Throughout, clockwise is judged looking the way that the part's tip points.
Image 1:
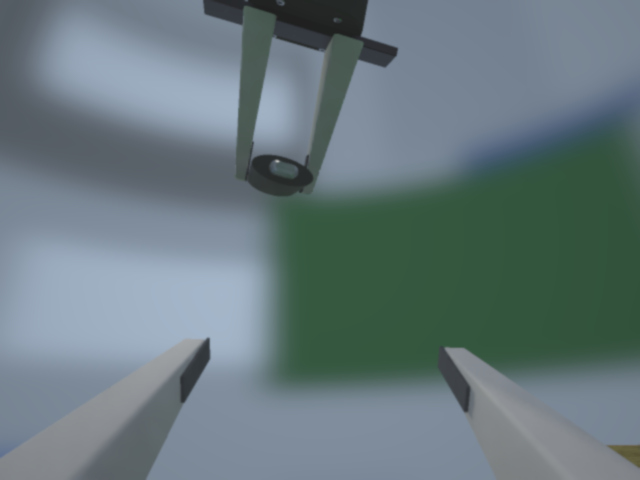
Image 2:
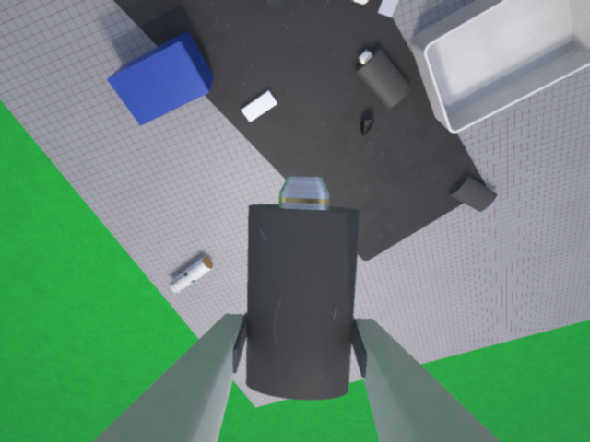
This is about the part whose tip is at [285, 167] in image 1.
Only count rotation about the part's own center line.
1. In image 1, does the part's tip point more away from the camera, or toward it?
toward
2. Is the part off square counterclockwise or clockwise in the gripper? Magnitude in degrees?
counterclockwise, 4°
